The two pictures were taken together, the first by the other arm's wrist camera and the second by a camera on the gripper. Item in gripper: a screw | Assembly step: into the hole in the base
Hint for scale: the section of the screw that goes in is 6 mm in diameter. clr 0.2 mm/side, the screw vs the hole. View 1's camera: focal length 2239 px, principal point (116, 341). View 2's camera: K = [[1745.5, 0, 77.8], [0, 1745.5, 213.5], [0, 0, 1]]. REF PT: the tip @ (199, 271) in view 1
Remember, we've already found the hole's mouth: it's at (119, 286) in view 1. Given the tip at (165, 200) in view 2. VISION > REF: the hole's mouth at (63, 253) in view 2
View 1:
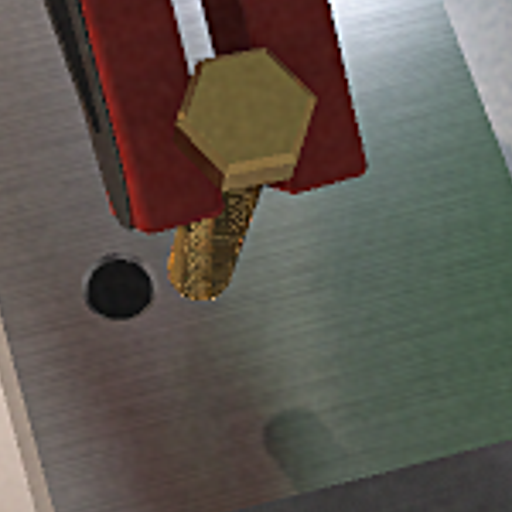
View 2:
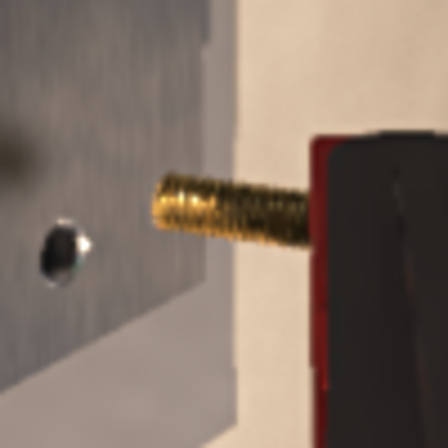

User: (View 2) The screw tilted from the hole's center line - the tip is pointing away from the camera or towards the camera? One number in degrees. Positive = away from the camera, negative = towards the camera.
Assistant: -8
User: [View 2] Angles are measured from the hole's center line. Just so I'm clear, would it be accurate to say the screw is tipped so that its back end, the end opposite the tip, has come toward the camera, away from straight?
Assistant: No
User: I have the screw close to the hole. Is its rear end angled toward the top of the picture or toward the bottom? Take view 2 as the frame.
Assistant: Top
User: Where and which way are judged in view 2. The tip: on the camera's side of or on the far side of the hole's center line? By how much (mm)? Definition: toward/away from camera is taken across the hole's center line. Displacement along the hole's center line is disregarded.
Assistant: 2 mm to the far side
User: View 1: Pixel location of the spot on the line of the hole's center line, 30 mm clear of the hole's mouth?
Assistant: (117, 125)
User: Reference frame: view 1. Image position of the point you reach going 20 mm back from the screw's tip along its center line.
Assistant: (221, 195)
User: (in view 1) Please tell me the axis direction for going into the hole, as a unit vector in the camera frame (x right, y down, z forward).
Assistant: [0.01, 0.42, 0.91]
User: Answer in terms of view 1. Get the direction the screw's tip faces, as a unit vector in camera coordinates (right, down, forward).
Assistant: [-0.06, 0.28, 0.96]
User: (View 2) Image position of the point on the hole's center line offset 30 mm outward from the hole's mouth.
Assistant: (310, 321)
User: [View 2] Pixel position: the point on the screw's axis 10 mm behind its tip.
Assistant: (256, 213)
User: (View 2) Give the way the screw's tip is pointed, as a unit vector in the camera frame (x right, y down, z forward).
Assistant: [-0.86, -0.13, 0.50]
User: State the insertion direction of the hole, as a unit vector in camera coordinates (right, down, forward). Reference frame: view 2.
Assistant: [-0.77, -0.20, 0.61]
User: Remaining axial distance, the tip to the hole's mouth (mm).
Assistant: 10 mm
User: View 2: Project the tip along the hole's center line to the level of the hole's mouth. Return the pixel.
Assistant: (92, 182)
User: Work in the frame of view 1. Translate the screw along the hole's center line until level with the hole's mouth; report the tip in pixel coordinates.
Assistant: (197, 317)
